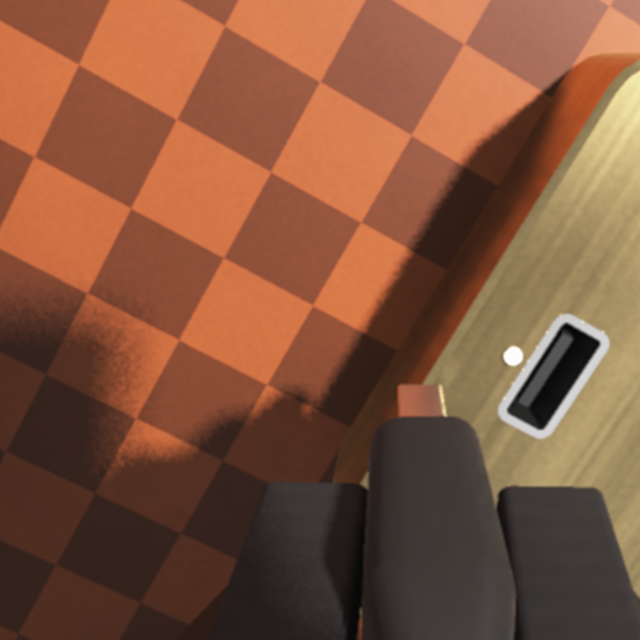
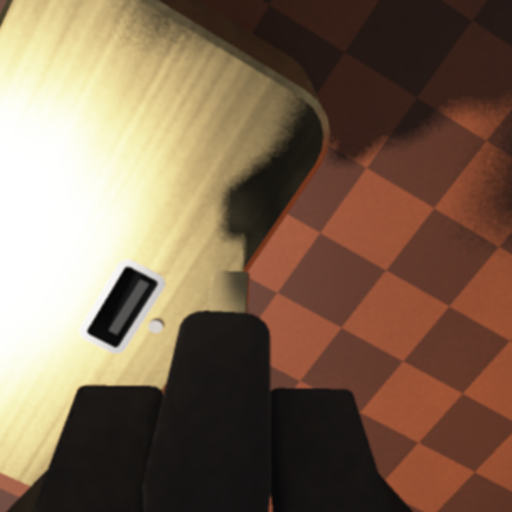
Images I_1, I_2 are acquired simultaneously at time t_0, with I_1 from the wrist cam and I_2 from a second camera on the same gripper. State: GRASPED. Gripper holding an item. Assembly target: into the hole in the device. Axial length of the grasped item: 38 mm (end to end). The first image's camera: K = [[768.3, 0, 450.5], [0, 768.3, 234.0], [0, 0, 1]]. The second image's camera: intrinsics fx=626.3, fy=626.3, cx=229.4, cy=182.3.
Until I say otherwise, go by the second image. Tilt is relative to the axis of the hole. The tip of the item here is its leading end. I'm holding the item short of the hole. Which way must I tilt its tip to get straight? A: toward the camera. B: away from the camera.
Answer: B
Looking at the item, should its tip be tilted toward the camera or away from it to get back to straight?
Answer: away
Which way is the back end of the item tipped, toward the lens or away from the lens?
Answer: Away from the lens
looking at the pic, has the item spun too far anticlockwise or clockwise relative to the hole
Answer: anticlockwise
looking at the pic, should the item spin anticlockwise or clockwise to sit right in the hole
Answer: clockwise
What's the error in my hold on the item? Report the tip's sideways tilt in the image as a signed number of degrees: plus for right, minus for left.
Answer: 2°
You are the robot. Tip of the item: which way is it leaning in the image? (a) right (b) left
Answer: a
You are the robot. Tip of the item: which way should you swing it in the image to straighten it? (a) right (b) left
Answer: b
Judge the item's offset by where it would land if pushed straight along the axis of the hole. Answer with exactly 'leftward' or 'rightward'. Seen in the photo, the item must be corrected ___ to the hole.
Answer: leftward
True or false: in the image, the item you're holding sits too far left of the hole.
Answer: False
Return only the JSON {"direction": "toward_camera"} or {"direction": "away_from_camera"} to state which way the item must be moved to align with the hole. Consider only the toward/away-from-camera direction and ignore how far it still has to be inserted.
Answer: {"direction": "away_from_camera"}
